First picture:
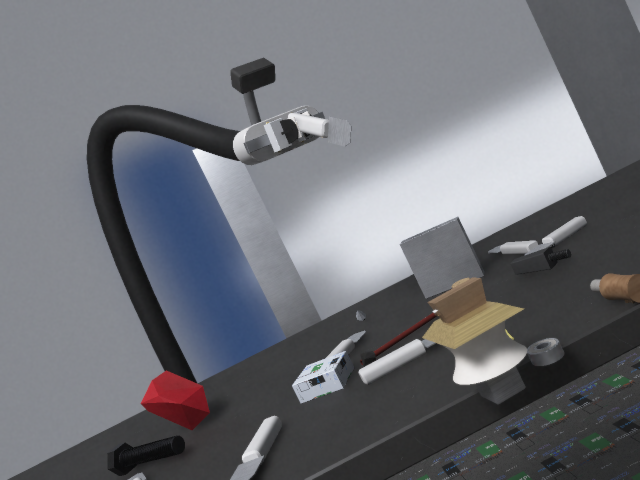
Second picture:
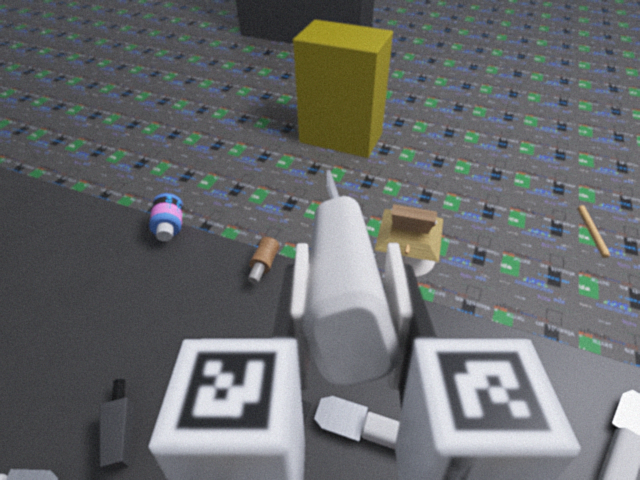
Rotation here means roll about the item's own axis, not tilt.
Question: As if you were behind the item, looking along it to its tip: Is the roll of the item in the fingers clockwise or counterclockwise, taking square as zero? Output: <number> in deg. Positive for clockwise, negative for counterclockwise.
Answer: -18
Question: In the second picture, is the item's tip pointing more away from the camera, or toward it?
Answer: Away
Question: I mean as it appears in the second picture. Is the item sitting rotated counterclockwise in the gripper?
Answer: Yes
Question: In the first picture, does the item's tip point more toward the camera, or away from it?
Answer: Toward
